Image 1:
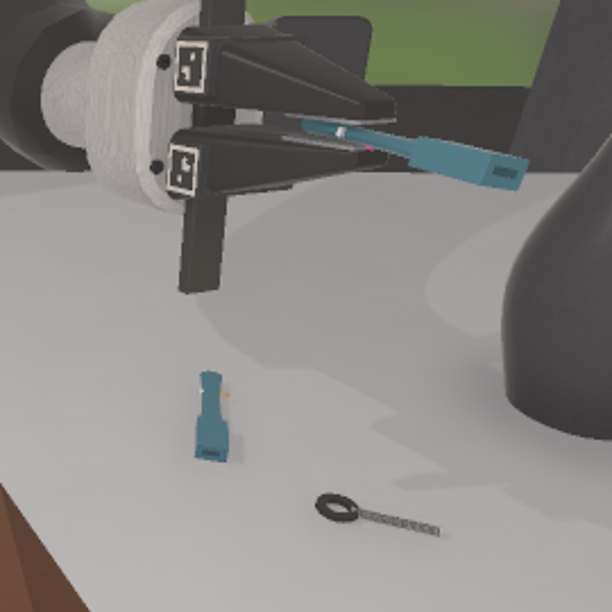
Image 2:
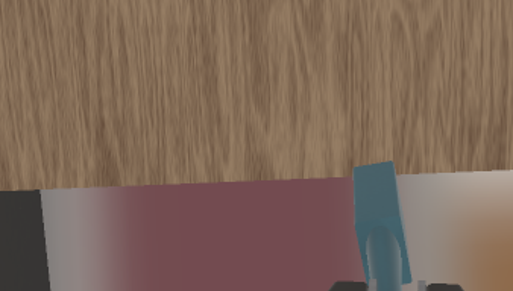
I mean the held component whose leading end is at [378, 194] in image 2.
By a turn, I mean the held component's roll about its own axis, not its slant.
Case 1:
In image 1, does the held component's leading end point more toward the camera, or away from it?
toward
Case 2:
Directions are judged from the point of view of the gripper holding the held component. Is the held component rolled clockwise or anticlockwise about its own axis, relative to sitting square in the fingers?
anticlockwise
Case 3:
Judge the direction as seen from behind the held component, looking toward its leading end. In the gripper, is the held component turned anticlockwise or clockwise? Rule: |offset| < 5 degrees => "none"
anticlockwise
